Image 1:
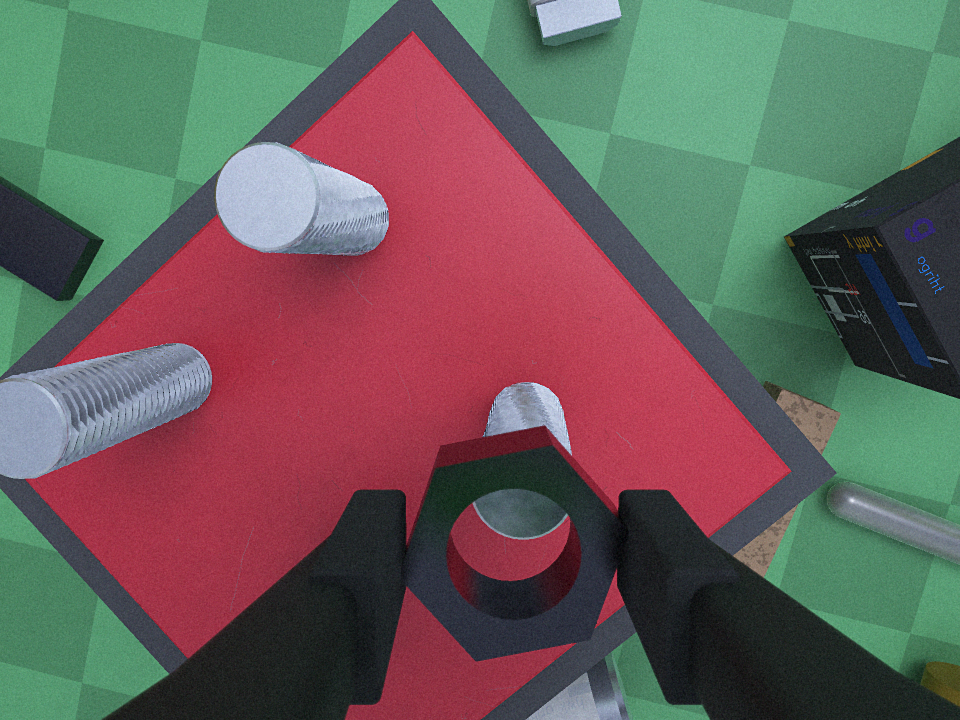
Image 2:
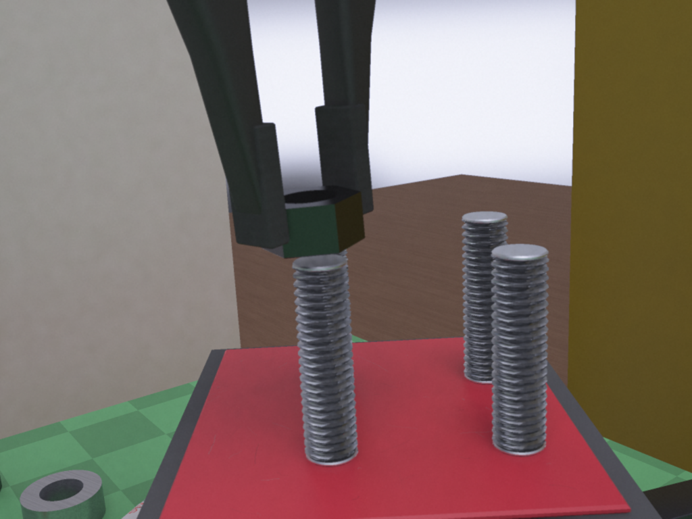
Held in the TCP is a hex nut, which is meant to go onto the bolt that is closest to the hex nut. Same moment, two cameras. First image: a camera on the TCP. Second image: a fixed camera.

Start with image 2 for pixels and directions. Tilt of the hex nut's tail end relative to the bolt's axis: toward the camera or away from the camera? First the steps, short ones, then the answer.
If it were straight, the hex nut would be seen about 77° from end-on
It's seen about 75° from end-on
Its tail end leans 77 - 75 = 2° toward the camera, so its leading end points away from the camera
Answer: toward
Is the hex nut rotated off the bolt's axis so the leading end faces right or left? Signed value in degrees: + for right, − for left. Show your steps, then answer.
Leading end at (313, 243)
10 mm back along its center line: (309, 209)
If it were straight, that would be at (310, 208)
The difference has a component of 1.6 px left
At about 3.59 px/mm, that's 1.6 / 3.59 = 0.4 mm
Its tail end leans asin(0.4 / 10) = 2° that way, so its leading end points right
Answer: 2
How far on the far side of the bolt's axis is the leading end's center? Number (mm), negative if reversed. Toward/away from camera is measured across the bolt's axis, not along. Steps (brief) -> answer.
Image 2: leading end at (313, 243), bolt at (319, 260)
Image 1: leading end at (510, 522), bolt at (522, 489)
Let g be the gap along the axis, d the offset away from image 2's camera, and s the offset to the right in image 2
s ≈ -1.6 mm
In image 2 it looks 4.8 mm out along the axis: 0.97 g + 0.24 d = 4.8
In image 1 it looks -1.5 mm across the axis (right is positive): -0.69 d - 0.73 s = -1.5
Solving: g = 4.0 mm, d = 3.9 mm
Answer: 3.9
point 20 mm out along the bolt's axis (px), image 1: (520, 531)
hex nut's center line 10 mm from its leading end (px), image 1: (512, 545)
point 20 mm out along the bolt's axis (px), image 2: (315, 189)
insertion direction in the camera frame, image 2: [0.05, 0.97, 0.24]
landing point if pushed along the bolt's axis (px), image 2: (313, 257)
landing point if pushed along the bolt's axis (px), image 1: (510, 514)
